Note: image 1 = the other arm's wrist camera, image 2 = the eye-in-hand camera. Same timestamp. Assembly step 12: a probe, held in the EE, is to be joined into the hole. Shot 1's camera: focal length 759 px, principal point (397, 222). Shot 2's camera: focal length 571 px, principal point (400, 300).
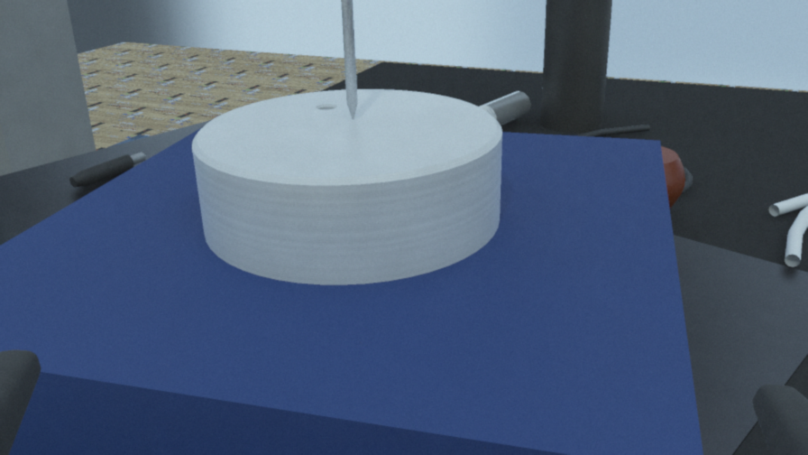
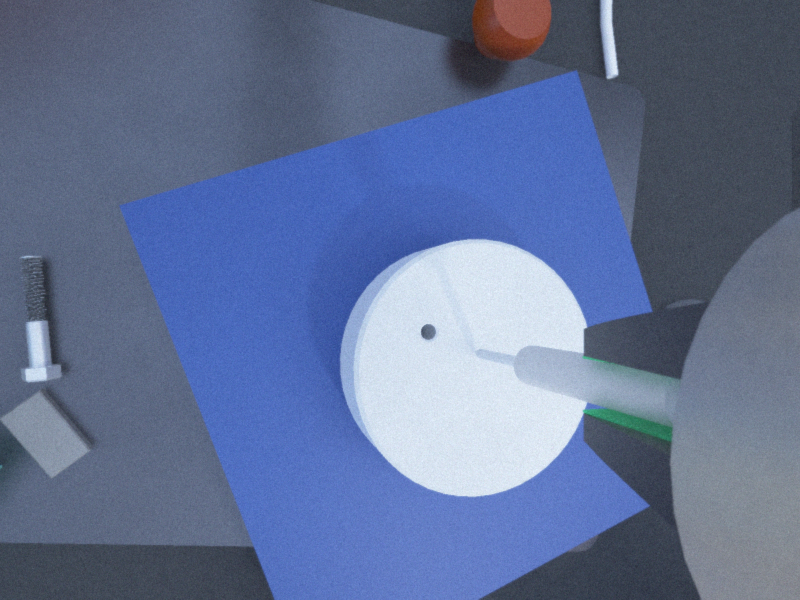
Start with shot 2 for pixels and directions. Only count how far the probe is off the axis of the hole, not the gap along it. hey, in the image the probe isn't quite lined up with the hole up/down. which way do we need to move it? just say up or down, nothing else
up
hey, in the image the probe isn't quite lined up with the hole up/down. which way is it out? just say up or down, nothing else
down
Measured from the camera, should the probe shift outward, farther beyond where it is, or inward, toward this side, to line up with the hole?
Inward
